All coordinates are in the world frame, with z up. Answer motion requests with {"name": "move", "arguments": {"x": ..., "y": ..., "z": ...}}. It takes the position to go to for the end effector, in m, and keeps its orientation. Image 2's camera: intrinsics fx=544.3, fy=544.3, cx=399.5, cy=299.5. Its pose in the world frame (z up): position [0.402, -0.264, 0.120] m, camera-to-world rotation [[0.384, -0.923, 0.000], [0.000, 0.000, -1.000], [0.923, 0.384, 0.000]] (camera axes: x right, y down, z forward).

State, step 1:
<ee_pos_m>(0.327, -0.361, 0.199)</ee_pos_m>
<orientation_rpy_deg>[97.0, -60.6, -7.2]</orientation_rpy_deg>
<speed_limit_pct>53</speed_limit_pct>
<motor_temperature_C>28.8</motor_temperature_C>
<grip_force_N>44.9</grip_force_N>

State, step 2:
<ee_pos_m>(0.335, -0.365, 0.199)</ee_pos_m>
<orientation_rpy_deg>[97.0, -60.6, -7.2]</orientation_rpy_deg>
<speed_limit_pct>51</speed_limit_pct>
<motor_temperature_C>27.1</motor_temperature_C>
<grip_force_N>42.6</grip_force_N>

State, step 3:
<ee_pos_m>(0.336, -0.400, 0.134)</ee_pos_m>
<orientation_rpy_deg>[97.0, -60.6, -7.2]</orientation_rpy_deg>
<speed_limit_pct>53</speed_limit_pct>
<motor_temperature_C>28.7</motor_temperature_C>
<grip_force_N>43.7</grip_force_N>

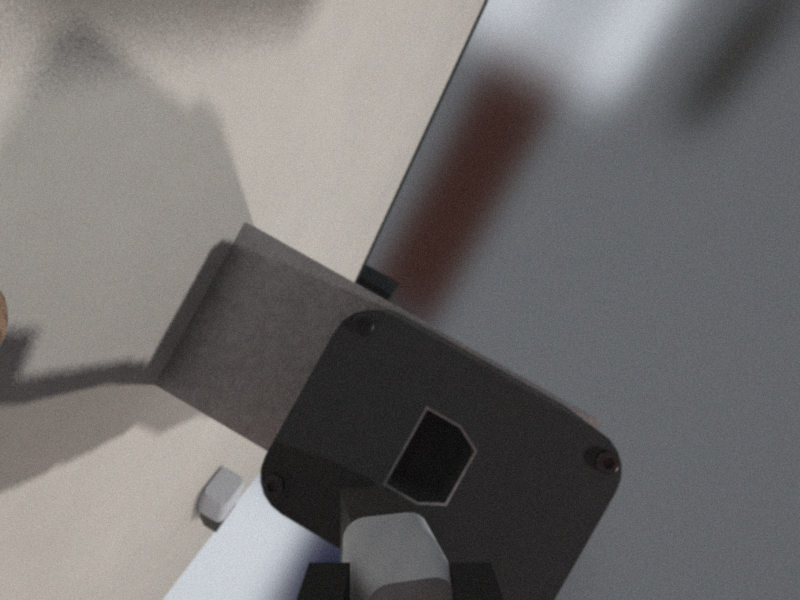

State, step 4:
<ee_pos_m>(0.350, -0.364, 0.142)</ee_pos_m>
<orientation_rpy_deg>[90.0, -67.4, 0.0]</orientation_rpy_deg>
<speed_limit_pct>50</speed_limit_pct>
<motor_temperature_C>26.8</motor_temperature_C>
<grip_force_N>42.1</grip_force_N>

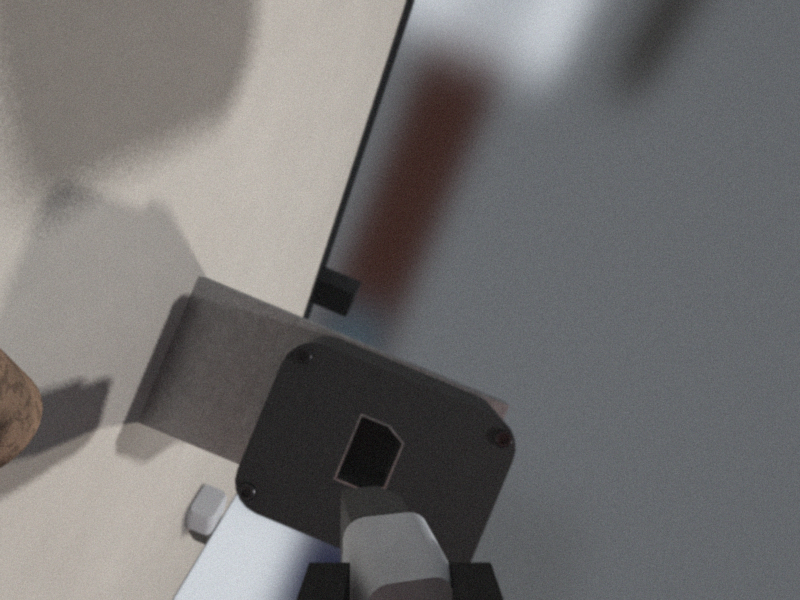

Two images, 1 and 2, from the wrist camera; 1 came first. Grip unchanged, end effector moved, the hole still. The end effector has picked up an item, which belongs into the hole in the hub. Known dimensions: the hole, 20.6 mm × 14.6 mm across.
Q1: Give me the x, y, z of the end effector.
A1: (0.350, -0.364, 0.142)
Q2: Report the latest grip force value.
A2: 42.1 N
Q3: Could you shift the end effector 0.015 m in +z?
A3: {"name": "move", "arguments": {"x": 0.350, "y": -0.364, "z": 0.157}}
